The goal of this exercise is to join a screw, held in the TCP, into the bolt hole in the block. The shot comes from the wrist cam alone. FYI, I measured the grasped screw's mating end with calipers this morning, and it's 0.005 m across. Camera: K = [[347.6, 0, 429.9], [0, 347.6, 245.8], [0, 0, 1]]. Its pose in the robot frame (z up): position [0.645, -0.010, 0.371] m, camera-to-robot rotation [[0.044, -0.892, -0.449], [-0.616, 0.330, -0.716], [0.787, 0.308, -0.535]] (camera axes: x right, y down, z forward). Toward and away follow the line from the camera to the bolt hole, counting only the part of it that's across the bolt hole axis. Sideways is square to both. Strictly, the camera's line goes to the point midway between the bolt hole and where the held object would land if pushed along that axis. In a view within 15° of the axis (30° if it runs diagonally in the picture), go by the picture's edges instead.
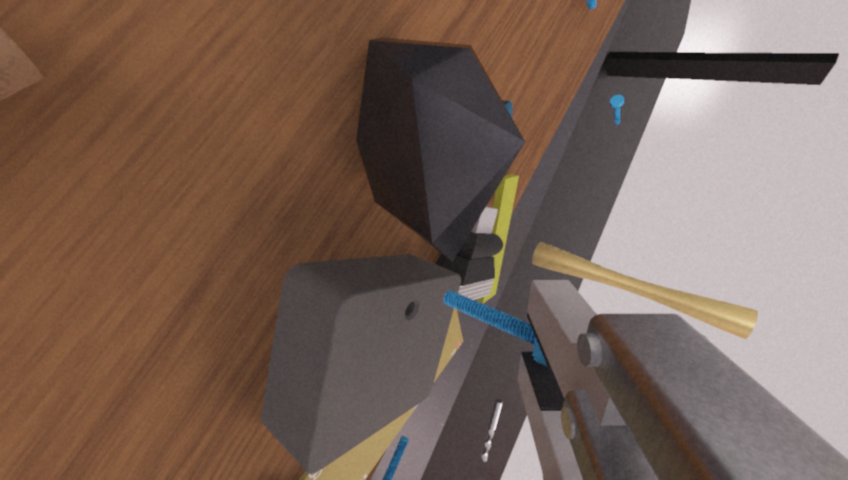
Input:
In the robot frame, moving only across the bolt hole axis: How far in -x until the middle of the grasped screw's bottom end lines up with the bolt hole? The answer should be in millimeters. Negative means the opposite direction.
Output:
7

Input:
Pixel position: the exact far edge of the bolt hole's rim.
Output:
[415, 311]

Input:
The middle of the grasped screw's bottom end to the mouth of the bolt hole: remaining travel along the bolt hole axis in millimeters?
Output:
10 mm

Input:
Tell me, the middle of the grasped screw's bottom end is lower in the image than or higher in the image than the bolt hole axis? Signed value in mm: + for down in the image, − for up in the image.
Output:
-9

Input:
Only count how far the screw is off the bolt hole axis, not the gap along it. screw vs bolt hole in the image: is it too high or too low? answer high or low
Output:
high

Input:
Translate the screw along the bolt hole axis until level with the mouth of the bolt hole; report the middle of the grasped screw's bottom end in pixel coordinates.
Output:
[423, 285]

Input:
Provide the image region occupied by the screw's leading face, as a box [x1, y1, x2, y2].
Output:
[443, 290, 452, 304]

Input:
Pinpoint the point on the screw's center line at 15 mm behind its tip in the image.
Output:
[485, 313]

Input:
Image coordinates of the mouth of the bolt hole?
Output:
[412, 310]

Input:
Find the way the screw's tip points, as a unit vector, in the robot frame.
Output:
[-0.13, -0.12, -0.99]

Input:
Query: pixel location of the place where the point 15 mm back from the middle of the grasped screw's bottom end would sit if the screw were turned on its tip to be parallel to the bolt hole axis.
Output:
[488, 316]

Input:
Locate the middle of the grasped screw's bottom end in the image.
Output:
[448, 297]

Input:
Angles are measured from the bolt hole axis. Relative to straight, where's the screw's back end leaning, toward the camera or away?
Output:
It's leaning toward the camera.

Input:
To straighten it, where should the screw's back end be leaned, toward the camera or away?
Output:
It should be leaned away from the camera.

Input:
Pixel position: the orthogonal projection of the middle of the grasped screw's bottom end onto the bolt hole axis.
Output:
[436, 323]

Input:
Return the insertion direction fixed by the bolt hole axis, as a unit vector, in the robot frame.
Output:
[0.00, 0.00, -1.00]

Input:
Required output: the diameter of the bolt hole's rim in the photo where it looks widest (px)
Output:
16

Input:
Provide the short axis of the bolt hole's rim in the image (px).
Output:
8
